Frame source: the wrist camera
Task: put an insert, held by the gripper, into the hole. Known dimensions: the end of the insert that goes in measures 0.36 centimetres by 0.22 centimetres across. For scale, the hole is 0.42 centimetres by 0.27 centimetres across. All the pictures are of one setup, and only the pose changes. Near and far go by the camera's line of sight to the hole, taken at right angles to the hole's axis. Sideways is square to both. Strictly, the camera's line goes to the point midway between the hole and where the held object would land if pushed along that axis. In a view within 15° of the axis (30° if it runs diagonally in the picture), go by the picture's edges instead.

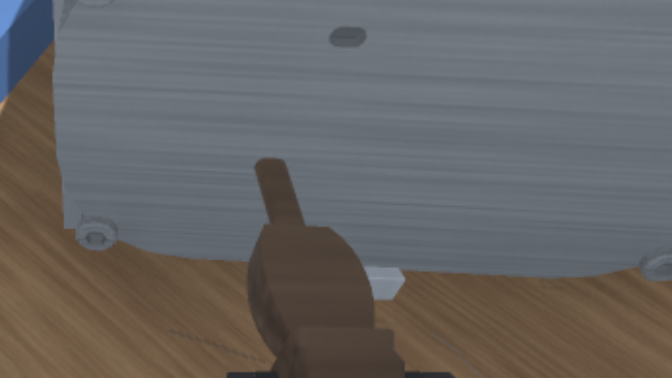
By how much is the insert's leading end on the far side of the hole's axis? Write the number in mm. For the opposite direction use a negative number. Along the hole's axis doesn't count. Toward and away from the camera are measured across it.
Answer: 2.5
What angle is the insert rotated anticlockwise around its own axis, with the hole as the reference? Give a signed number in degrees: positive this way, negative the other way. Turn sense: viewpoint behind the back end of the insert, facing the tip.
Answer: -9
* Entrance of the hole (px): (348, 38)

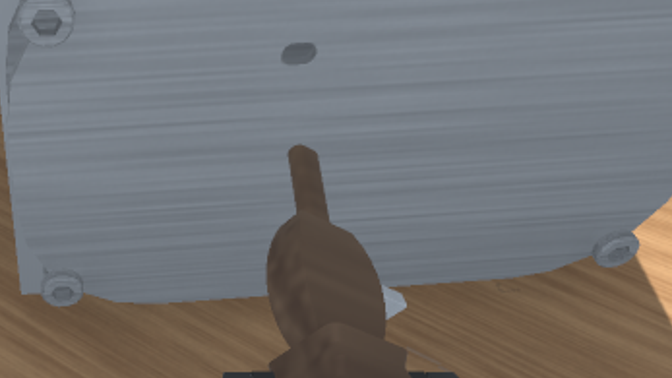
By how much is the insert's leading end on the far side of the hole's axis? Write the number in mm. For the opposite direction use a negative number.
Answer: 1.5
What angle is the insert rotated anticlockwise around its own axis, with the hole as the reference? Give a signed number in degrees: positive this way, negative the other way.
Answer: -32
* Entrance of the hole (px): (299, 54)

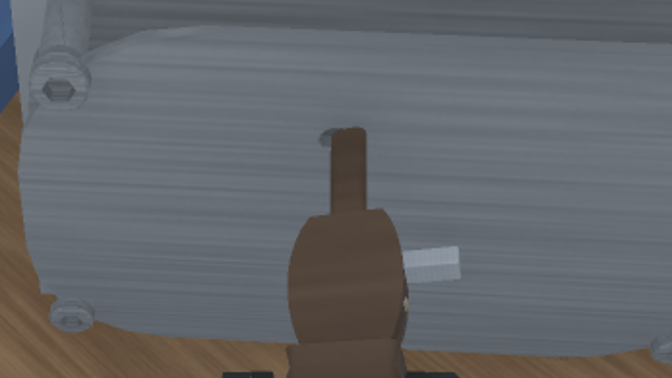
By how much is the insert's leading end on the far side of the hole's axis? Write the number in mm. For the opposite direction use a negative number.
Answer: -0.8
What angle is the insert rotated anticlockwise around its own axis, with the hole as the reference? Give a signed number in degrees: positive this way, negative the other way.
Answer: 22
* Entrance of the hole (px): (339, 139)

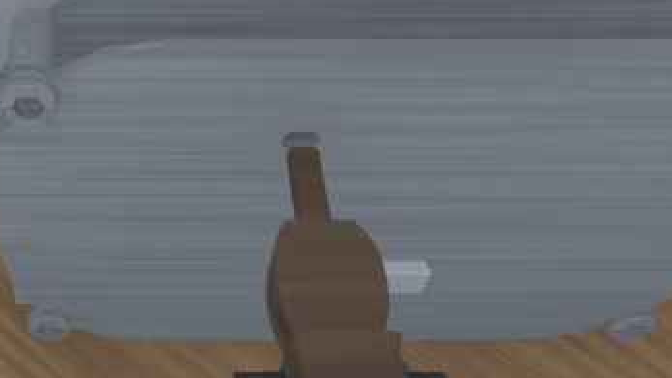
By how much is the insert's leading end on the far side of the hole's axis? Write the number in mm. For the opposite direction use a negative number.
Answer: 0.0
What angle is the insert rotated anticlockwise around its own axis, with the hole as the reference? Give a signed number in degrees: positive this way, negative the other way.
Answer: 0
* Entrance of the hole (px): (300, 141)

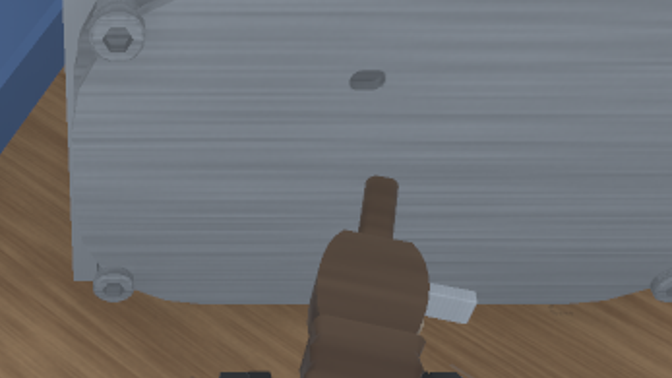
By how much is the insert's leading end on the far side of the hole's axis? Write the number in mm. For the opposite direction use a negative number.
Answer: 4.0
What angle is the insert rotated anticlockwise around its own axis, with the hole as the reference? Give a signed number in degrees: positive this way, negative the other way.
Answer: 0
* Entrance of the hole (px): (367, 81)

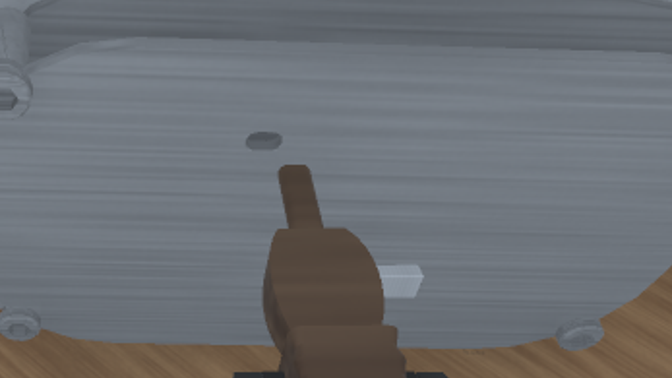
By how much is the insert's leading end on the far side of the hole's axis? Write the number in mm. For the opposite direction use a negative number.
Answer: 1.1
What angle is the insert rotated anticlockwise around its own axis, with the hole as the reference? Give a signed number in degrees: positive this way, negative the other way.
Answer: 2
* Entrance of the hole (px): (264, 142)

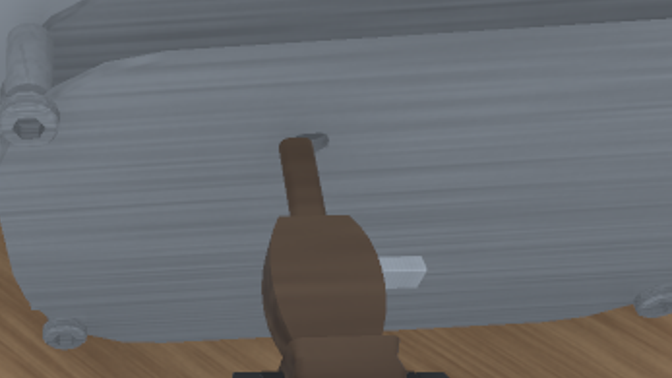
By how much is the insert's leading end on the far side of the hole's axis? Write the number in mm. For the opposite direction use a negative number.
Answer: -0.7
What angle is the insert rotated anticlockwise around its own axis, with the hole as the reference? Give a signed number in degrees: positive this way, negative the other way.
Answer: -3
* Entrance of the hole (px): (309, 143)

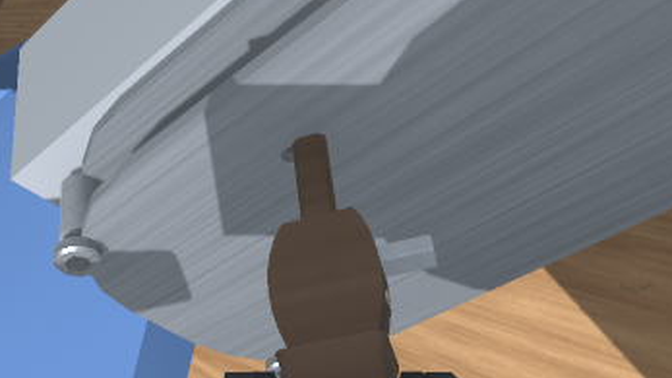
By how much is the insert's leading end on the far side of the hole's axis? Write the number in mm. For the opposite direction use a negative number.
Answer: -1.5
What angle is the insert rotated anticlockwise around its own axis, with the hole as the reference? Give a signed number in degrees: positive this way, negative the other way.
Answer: -24
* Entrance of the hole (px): (300, 151)
